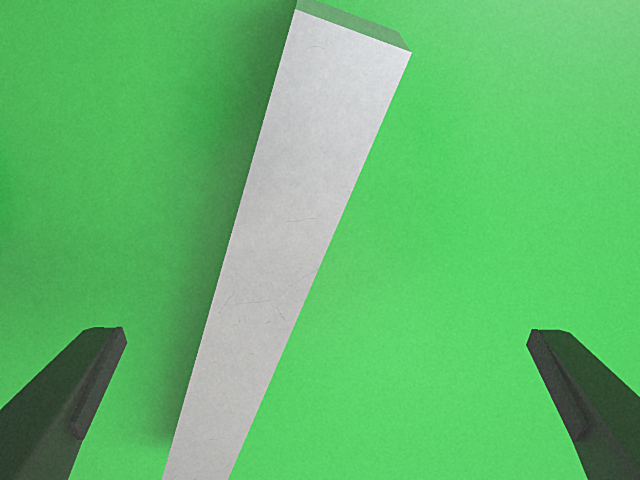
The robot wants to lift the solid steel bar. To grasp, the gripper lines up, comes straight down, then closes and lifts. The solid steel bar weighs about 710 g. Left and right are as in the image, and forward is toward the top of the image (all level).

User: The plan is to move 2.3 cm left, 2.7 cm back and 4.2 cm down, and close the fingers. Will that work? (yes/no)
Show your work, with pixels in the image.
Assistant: Open fingertips: (117, 298) and (385, 299)
Their height above the table: 0.6 cm
Way in: clear.
The fingers overlap it by 1.5 cm from their tips.
Width at the pads: 2.6 cm
Once gripped, the pads press on it about 20° from head-on.
Weight: about 710 g
Center of mass: (250, 312), 0.2 cm horizontally from the middle of where it's gripped
The pads can hold that.
Answer: yes
